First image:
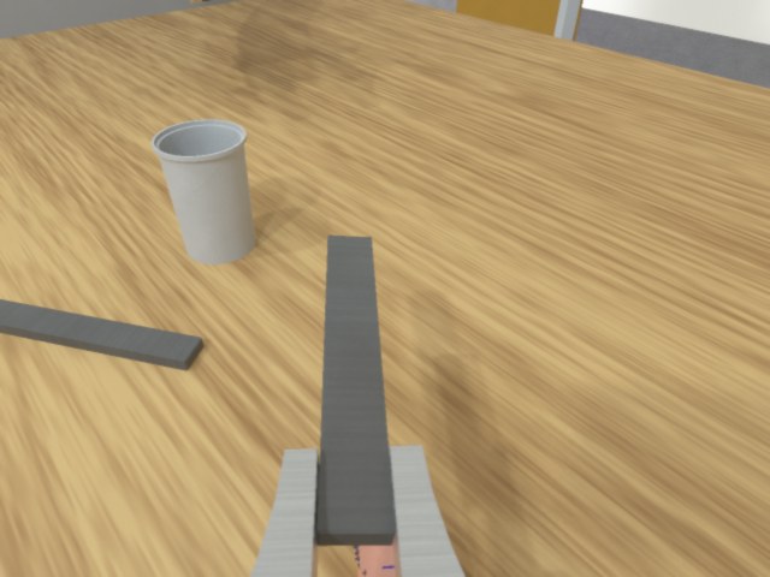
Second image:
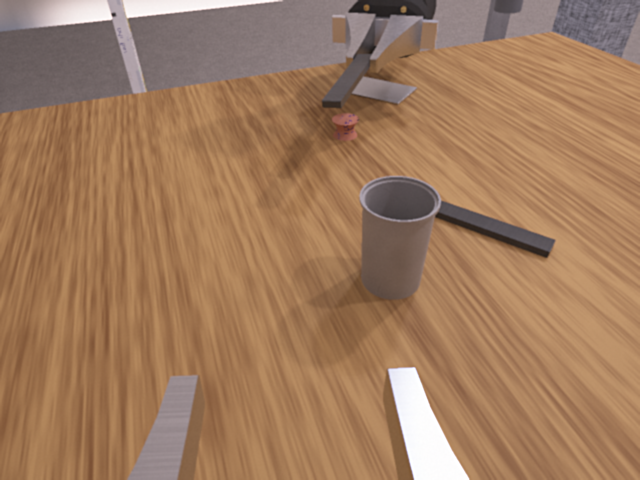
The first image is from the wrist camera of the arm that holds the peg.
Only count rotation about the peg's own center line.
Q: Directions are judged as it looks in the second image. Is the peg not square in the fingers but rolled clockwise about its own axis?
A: No
